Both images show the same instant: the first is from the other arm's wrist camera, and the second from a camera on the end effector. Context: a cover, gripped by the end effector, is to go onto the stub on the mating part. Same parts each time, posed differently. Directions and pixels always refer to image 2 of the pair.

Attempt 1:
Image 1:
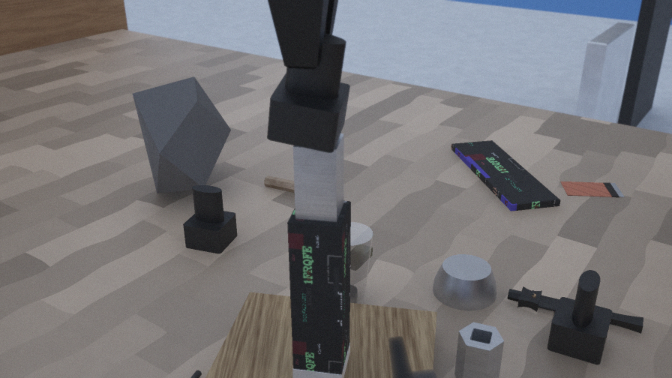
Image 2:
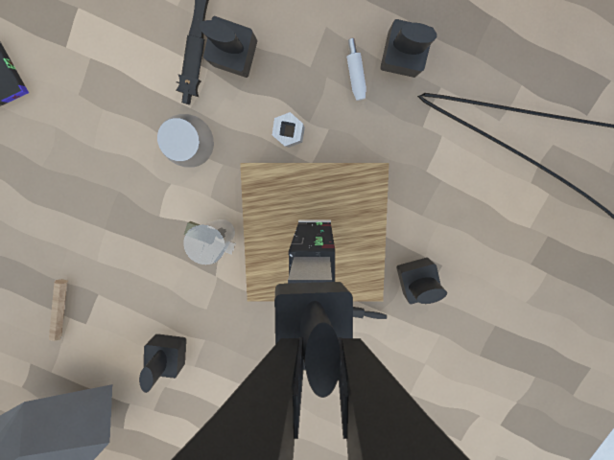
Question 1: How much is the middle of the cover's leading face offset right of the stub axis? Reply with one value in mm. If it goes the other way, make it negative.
0.4

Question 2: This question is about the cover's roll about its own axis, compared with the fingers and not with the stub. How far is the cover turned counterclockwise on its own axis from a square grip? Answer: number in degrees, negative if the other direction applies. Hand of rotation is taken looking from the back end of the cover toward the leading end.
1

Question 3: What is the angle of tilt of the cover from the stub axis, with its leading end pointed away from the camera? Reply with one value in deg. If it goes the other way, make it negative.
10

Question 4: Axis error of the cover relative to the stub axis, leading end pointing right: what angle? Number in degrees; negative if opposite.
-6

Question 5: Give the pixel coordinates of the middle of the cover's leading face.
(309, 315)

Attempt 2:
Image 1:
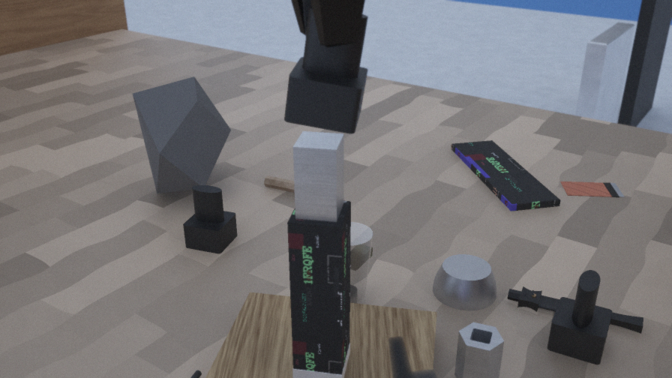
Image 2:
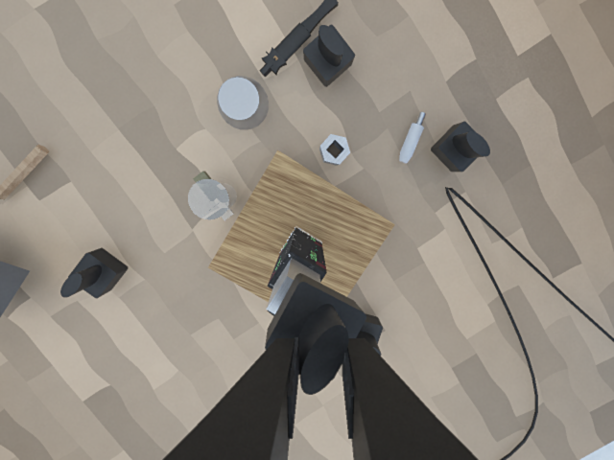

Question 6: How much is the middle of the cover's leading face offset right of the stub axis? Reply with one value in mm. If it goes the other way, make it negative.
8.1

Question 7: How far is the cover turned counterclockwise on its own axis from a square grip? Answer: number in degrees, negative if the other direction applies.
-29

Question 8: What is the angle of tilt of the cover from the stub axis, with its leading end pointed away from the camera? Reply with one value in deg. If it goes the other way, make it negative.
7

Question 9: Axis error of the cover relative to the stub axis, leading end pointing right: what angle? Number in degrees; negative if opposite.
-4

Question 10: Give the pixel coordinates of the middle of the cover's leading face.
(311, 316)

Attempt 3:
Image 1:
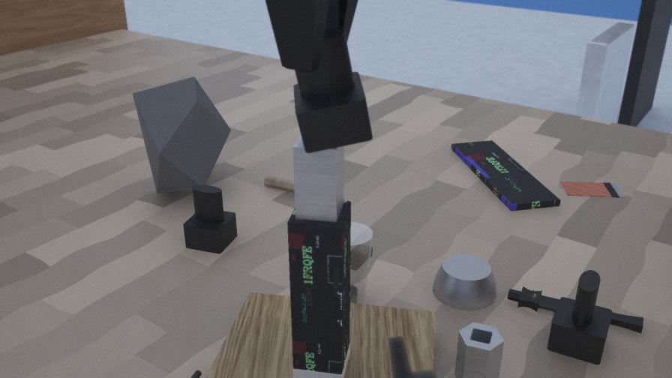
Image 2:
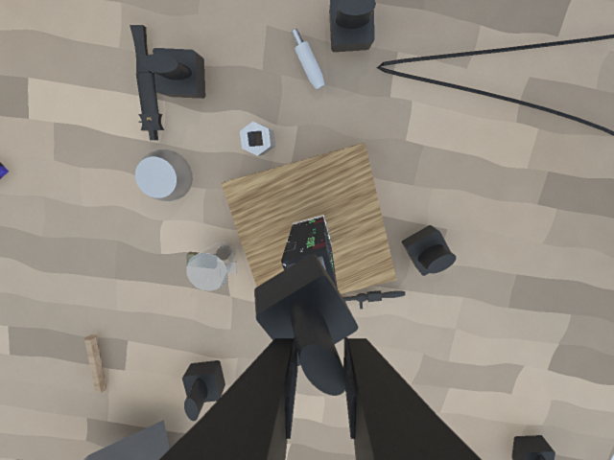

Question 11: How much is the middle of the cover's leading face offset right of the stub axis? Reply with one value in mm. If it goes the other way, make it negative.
-3.2

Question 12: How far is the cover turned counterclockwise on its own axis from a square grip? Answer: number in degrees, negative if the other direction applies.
29

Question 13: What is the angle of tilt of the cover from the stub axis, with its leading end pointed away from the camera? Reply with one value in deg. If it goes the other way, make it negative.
-5

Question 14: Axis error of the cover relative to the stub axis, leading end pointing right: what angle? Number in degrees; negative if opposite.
-12

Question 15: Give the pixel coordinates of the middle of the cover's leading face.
(301, 296)
